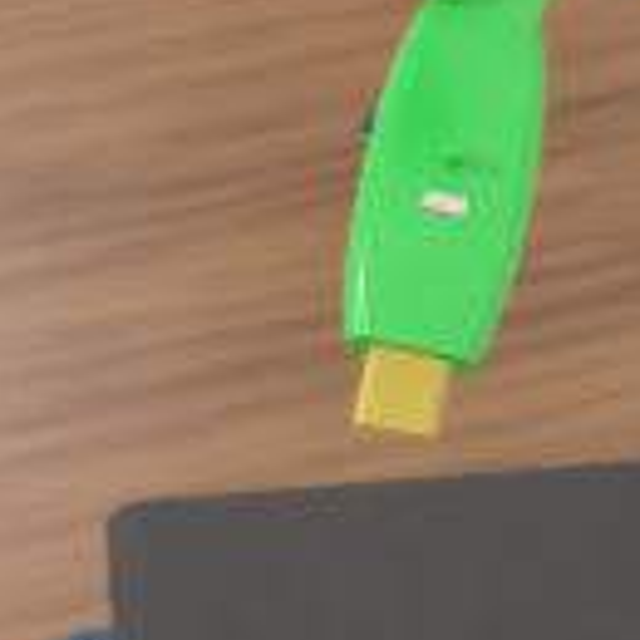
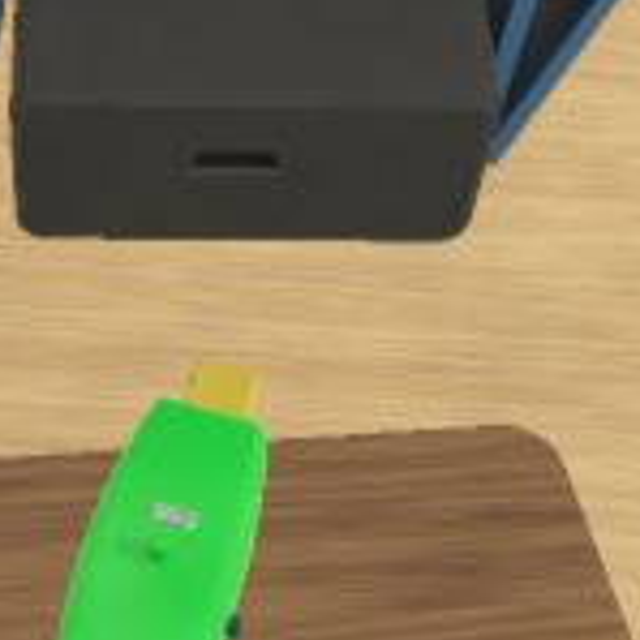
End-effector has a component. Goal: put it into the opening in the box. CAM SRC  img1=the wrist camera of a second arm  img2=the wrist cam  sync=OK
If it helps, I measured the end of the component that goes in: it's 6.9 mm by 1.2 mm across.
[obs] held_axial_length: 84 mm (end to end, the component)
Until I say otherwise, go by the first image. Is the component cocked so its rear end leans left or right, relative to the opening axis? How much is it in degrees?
Right, 17 deg
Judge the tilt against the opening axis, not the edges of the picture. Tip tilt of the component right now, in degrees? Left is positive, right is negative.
+17°
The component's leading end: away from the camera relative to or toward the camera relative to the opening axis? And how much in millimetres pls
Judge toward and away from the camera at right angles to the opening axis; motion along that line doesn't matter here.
Away, 19.0 mm
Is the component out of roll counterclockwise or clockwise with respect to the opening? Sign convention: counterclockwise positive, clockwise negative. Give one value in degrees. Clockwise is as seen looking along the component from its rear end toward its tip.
0
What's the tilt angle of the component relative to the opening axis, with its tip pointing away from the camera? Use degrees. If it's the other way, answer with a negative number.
-3
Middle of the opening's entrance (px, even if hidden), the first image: [436, 495]
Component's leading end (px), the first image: [394, 431]
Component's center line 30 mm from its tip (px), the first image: [465, 100]
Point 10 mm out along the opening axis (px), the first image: [423, 358]
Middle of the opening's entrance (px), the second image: [234, 163]
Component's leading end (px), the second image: [228, 368]
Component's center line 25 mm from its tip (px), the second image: [153, 592]
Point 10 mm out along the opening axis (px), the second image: [238, 251]
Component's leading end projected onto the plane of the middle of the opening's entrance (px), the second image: [225, 293]
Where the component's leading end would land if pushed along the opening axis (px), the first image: [405, 541]
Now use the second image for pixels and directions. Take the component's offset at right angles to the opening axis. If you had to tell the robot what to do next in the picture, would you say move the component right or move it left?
I'd say move it right.
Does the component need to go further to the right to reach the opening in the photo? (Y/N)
Y
